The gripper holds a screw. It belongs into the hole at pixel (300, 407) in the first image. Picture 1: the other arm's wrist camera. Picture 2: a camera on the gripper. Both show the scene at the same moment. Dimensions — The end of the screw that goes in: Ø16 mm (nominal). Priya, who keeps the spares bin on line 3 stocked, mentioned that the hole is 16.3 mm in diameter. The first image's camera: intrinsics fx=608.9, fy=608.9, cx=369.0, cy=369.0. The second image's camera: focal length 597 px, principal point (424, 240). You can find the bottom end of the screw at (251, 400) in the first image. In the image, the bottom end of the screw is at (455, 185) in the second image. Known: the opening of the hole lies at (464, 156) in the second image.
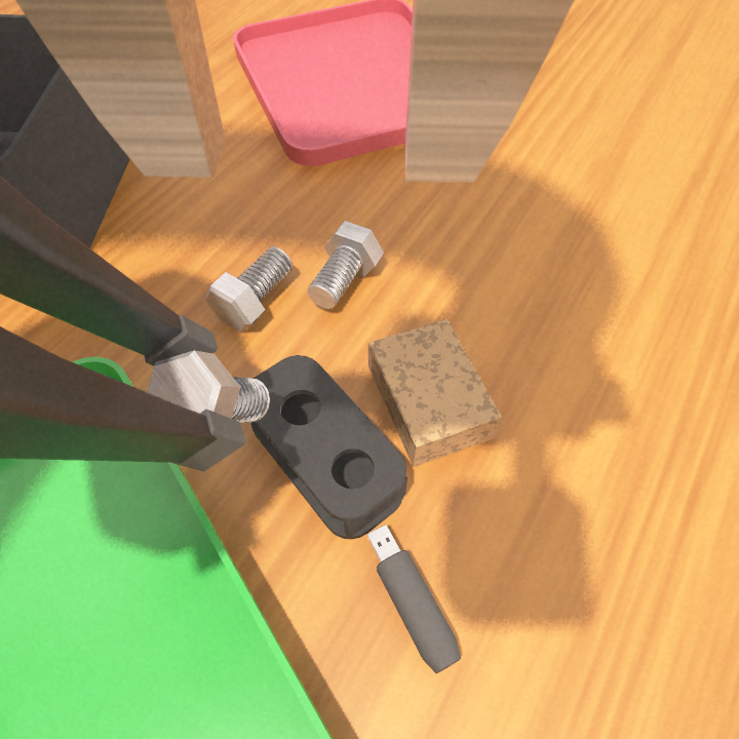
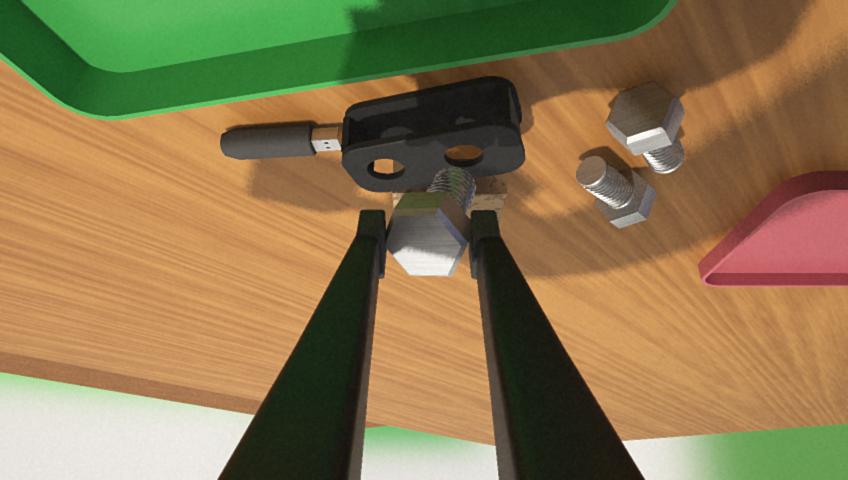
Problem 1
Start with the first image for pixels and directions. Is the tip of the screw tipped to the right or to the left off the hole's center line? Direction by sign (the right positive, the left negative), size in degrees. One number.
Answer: +28
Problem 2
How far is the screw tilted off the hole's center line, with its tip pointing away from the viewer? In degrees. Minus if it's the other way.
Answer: +21
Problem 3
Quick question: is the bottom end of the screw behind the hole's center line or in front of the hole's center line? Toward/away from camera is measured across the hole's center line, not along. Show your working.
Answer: The first image: tip at (251, 400), hole at (300, 407)
The second image: tip at (455, 185), hole at (464, 156)
Let g be the gap along the axis, d the offset away from the first image's camera, and s the offset to the right in the first image
s ≈ -17.0 mm
In the first image it looks 5.7 mm out along the axis: 0.5 g + 0.86 d + 0.06 s = 5.7
In the second image it looks 10.2 mm out along the axis: 0.83 g + 0.08 d + 0.55 s = 10.2
Solving: g = 24.2 mm, d = -6.2 mm
Answer: in front
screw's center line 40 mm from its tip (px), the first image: (179, 396)
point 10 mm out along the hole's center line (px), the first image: (298, 394)
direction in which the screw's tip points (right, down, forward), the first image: [0.35, 0.08, 0.93]
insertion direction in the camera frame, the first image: [0.00, 0.54, 0.84]
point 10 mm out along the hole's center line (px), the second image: (464, 177)
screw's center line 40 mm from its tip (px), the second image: (423, 244)
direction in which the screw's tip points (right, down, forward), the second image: [0.29, -0.53, 0.80]
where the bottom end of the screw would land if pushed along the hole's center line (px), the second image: (454, 130)
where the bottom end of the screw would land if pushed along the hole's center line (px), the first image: (261, 431)
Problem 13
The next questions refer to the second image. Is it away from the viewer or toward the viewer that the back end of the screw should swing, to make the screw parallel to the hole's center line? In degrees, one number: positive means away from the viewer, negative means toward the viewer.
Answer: +32
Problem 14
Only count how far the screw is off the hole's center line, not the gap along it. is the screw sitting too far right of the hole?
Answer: no
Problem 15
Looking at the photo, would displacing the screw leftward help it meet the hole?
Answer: No
